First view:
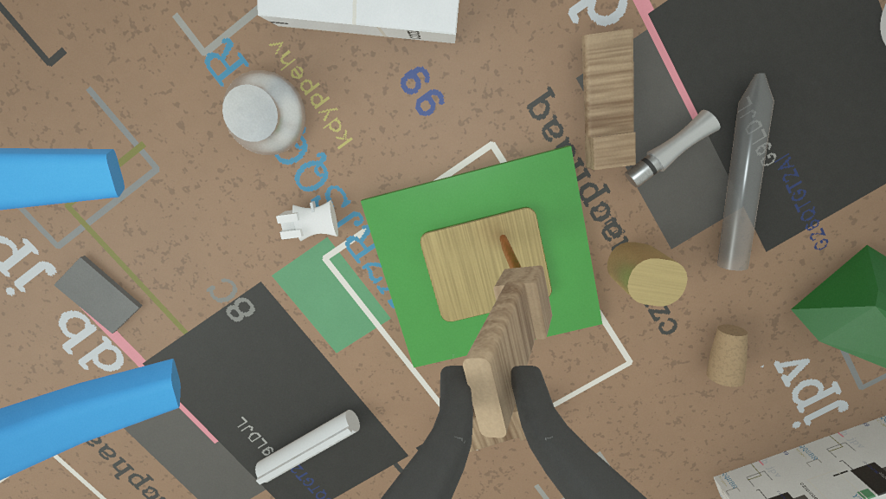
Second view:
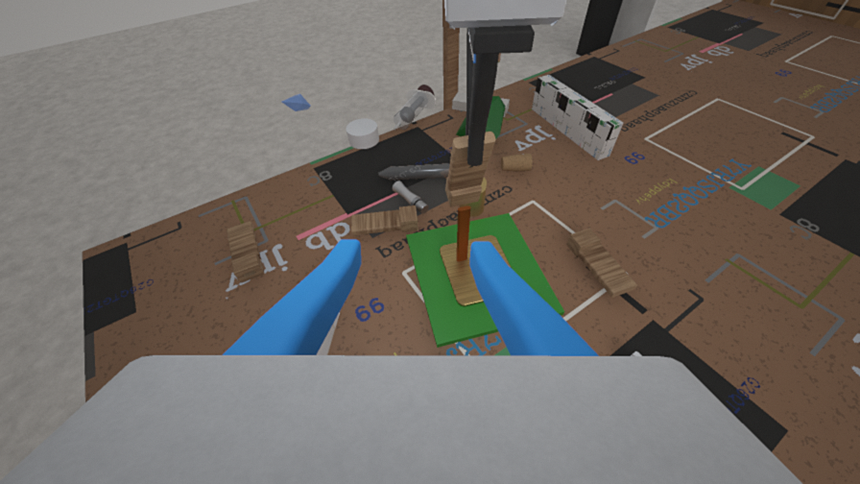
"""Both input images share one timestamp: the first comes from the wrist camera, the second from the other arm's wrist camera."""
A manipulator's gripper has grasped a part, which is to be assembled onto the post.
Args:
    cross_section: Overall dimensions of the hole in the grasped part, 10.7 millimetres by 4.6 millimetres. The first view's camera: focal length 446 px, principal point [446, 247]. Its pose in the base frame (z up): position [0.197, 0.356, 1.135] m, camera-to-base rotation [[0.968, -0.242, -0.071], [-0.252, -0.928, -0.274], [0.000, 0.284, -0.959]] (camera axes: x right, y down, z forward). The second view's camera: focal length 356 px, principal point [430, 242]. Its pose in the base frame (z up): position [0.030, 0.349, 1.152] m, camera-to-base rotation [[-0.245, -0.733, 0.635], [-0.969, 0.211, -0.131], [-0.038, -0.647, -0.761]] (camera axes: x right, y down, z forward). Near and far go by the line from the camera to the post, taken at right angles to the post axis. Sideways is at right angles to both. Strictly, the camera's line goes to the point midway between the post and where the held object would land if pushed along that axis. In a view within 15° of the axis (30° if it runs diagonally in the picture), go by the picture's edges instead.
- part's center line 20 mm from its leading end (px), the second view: [465, 180]
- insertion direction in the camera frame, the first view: [0.00, -0.28, 0.96]
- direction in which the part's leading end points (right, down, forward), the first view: [0.33, -0.33, 0.88]

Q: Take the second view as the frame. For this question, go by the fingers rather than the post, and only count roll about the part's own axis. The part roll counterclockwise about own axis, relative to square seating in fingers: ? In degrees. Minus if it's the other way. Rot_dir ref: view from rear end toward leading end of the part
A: 14

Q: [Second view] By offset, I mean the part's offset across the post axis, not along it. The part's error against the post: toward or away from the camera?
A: Toward

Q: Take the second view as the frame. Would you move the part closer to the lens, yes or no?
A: No
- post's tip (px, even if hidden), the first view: [523, 285]
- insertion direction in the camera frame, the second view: [0.04, 0.65, 0.76]
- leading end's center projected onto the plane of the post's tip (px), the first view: [522, 279]
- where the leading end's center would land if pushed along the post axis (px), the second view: [461, 209]
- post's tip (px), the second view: [464, 208]

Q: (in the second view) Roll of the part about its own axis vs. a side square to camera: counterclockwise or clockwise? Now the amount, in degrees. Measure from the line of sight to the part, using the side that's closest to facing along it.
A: 27° counterclockwise
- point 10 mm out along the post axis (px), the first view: [527, 294]
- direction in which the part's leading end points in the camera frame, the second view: [-0.03, 0.36, 0.93]
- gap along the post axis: 13.8 mm
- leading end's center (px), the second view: [461, 195]
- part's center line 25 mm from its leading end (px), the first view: [514, 325]
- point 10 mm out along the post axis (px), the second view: [464, 198]

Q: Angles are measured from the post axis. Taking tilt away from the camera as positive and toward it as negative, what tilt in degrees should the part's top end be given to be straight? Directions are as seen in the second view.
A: +19°

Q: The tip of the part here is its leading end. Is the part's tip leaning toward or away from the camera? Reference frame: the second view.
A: It's leaning away from the camera.

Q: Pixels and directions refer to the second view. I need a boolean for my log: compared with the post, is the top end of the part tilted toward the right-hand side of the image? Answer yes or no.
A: yes

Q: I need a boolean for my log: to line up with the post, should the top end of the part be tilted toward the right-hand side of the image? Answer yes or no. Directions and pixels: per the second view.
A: no
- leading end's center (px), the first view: [527, 293]
